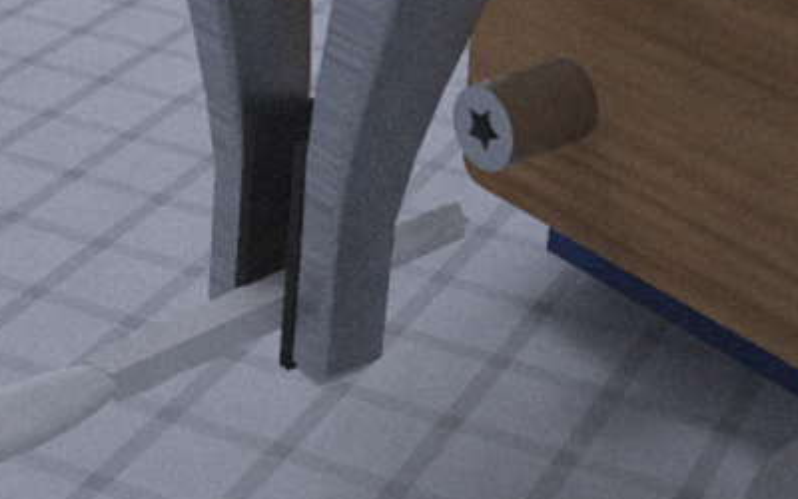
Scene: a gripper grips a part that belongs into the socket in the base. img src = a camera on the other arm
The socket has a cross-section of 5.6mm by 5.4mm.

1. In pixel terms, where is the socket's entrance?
(482, 128)

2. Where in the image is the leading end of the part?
(458, 217)

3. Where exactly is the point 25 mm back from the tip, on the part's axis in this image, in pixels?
(281, 298)

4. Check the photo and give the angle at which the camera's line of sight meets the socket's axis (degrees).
51

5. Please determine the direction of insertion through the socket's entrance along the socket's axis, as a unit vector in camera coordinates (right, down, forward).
[0.75, -0.28, 0.59]

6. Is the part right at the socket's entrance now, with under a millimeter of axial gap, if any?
no

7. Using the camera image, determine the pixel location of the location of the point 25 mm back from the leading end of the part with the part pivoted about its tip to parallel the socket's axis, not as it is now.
(283, 283)

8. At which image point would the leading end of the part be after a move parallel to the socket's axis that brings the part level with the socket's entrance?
(527, 191)

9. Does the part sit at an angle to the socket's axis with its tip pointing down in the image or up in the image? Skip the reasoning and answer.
up

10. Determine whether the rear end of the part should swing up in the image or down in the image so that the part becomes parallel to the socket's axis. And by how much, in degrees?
3 degrees up

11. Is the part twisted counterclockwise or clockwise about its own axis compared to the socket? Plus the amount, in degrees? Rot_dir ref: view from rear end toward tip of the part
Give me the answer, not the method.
14 degrees counterclockwise

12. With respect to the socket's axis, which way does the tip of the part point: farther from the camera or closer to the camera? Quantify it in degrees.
4 degrees closer

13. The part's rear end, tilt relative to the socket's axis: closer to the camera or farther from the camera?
farther

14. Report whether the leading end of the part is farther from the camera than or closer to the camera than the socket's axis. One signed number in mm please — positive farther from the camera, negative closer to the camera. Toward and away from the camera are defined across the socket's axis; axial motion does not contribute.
-4.1

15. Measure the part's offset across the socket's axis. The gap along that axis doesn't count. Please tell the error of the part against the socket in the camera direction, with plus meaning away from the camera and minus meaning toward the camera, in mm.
-4.1 mm

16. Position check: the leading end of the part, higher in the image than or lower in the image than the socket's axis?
lower

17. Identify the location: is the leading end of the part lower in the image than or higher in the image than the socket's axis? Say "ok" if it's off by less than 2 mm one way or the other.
lower
